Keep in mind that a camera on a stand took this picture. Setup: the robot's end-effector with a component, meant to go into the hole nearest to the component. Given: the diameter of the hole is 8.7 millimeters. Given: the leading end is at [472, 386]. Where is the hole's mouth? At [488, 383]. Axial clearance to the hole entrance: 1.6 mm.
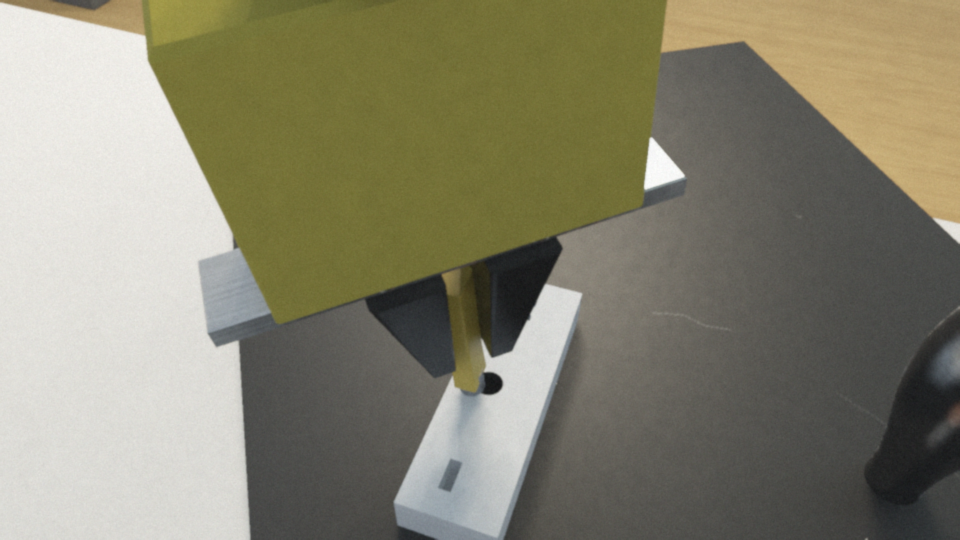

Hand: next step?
Swing the component's back end 5° to the right and 3° away from the viewer, pivoting on its leading end. Move the component 4.9 mm to the right and 2.5 mm away from the viewer. Then push it straight in.

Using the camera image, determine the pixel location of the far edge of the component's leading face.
[472, 376]

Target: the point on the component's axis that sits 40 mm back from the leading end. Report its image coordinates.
[457, 301]

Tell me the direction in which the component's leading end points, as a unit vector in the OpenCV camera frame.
[0.08, 0.65, 0.76]

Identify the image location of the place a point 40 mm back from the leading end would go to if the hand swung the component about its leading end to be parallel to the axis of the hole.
[472, 295]

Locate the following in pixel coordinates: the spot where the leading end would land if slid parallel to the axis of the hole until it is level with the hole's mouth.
[472, 389]
